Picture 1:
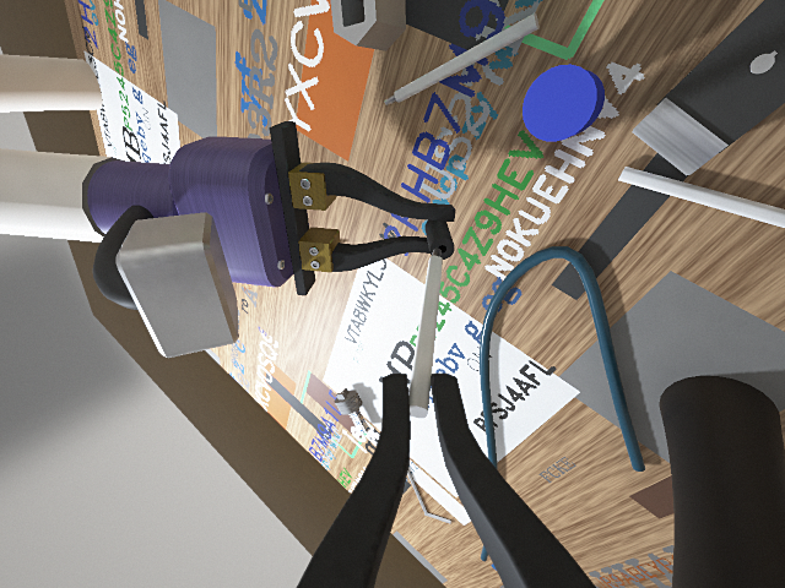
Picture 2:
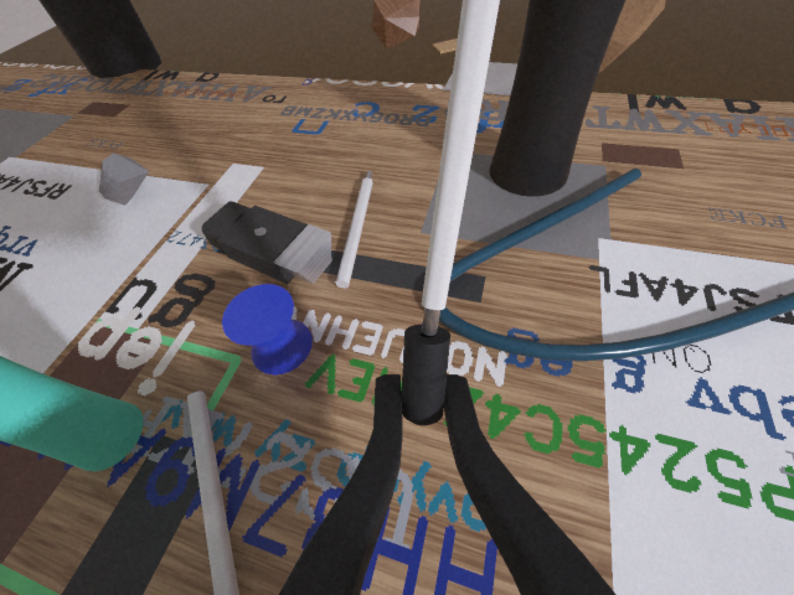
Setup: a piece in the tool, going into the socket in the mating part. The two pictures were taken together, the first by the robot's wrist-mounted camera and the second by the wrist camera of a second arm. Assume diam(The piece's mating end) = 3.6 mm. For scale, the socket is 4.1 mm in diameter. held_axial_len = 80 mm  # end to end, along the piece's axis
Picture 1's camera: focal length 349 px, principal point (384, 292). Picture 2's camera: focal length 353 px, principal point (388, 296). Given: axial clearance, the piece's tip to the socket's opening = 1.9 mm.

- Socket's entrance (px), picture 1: (442, 249)
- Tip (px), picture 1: (436, 251)
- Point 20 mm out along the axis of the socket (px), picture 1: (448, 274)
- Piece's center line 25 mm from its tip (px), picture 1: (432, 285)
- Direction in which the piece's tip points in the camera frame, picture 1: [0.18, -0.62, 0.76]
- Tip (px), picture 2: (429, 331)
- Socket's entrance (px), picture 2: (427, 333)
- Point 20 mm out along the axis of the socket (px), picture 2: (433, 251)
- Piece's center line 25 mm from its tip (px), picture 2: (445, 228)
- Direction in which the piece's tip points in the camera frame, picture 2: [-0.07, 0.86, 0.51]
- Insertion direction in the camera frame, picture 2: [-0.03, 0.94, 0.35]
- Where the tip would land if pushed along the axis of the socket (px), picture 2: (428, 338)
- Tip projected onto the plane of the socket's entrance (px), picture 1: (436, 249)
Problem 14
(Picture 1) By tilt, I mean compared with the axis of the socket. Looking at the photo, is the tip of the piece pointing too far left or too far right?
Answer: It's pointing too far right.
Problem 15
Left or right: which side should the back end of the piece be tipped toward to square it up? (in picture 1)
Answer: Right
